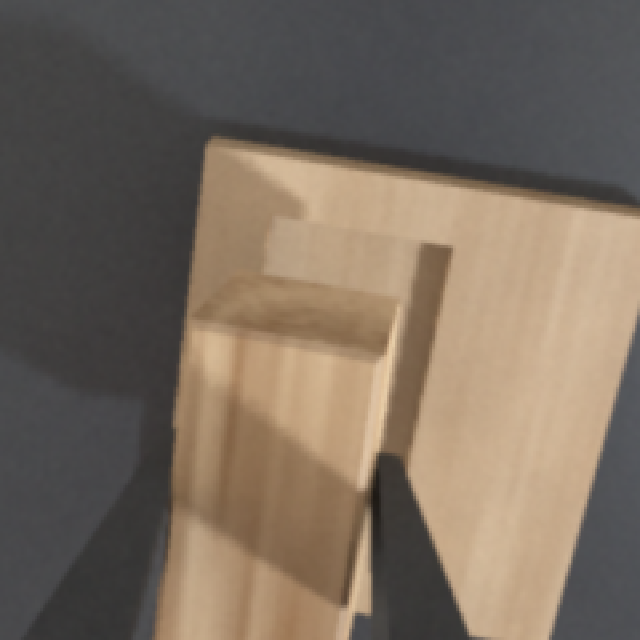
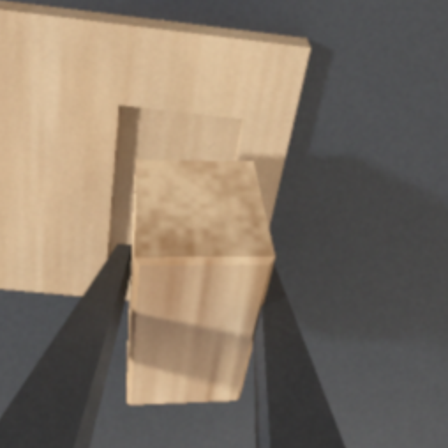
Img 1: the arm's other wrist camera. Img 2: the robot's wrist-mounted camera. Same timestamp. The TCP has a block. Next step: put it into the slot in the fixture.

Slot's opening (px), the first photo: (335, 375)
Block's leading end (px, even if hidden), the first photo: (300, 429)
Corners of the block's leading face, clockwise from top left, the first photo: (246, 275), (394, 301), (353, 580), (213, 547)
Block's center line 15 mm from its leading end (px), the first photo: (280, 474)
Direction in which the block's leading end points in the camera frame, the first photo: [0.19, -0.12, 0.97]
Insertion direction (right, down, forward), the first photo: [0.11, -0.26, 0.96]
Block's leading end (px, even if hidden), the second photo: (186, 234)
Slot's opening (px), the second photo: (170, 200)
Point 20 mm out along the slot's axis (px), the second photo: (165, 257)
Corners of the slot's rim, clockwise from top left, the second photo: (118, 104), (244, 119), (214, 282), (105, 271)
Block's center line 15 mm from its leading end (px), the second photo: (190, 289)
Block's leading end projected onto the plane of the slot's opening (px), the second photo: (187, 195)
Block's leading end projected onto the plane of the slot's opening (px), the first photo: (309, 383)

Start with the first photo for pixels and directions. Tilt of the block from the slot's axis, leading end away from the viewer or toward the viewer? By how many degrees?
6.9° away

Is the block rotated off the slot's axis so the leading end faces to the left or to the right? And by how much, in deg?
5.7° right

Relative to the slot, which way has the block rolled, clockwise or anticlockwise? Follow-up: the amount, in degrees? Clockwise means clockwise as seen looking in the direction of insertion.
2.1° anticlockwise

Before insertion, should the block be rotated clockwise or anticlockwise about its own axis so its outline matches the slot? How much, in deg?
2.1° clockwise

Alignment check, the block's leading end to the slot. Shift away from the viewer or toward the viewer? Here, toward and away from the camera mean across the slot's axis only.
Toward

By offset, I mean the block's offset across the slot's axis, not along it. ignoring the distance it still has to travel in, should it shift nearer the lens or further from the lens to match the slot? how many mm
nearer the lens, 2.4 mm

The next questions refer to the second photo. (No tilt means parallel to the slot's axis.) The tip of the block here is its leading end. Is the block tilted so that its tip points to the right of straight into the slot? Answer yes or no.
no

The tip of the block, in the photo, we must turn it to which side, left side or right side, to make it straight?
right

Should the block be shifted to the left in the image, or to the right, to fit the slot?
It should be shifted to the left.

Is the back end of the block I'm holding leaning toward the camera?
No.
